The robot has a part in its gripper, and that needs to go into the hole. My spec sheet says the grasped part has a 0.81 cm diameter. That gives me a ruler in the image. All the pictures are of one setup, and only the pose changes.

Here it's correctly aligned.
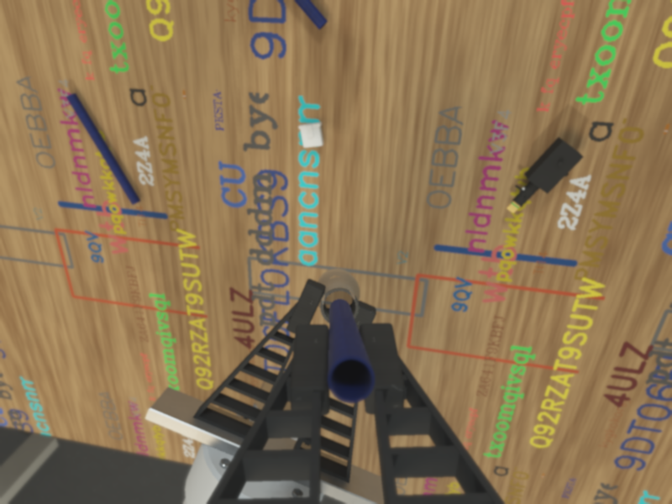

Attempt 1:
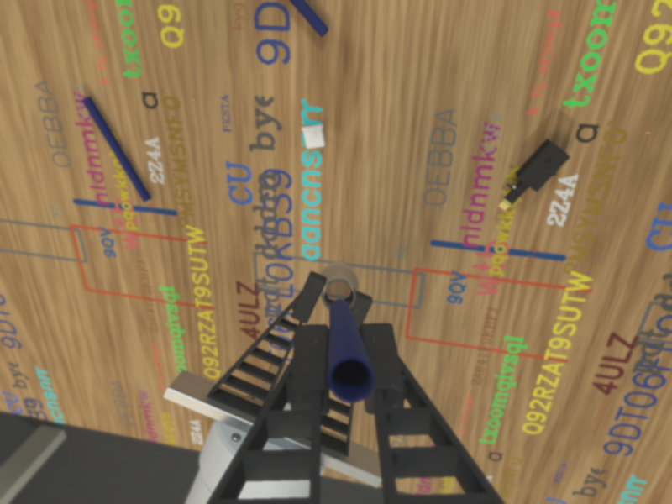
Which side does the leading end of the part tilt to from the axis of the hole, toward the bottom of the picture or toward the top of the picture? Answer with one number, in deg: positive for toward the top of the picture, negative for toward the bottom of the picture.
-1
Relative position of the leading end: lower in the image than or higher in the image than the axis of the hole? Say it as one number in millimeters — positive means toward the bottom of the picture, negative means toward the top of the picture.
2.1
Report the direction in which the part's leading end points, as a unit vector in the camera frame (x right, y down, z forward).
[-0.01, 0.00, 1.00]

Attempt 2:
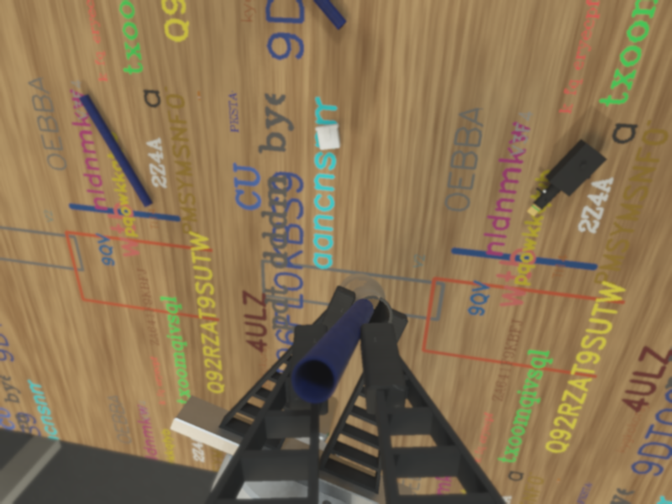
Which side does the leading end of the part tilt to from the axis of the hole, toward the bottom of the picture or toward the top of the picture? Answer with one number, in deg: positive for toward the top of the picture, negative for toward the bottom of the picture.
0
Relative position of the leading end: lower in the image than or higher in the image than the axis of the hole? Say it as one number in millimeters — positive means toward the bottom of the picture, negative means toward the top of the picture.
-2.8
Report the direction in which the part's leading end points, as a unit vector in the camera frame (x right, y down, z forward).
[0.14, 0.00, 0.99]

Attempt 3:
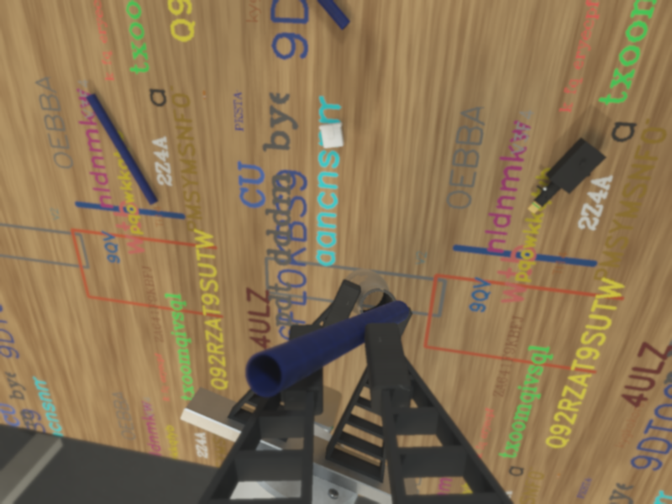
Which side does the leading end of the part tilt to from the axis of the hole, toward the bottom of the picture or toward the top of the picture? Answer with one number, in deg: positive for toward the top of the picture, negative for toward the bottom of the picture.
0
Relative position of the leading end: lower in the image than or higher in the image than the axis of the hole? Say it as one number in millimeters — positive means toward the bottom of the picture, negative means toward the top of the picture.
-0.1
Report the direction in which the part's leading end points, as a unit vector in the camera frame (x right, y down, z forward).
[0.37, 0.00, 0.93]

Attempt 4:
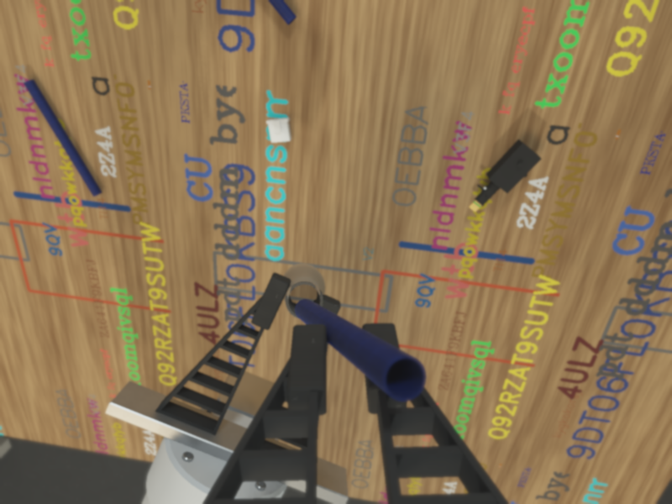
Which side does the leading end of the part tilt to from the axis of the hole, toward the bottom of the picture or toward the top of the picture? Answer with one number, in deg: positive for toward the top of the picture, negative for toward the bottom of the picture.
0
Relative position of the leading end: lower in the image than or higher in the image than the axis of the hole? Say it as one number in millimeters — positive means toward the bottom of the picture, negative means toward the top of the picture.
2.2
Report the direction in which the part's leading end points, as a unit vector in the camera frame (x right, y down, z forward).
[-0.24, 0.00, 0.97]

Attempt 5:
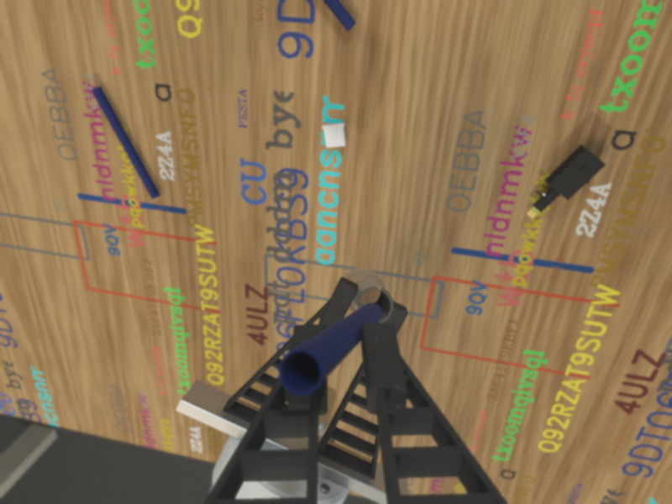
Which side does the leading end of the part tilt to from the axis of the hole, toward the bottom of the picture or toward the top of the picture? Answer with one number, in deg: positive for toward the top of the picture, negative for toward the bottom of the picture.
-1
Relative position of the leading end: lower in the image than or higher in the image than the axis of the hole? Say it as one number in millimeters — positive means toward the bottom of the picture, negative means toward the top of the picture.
1.5
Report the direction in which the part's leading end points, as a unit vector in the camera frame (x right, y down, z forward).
[0.20, 0.02, 0.98]
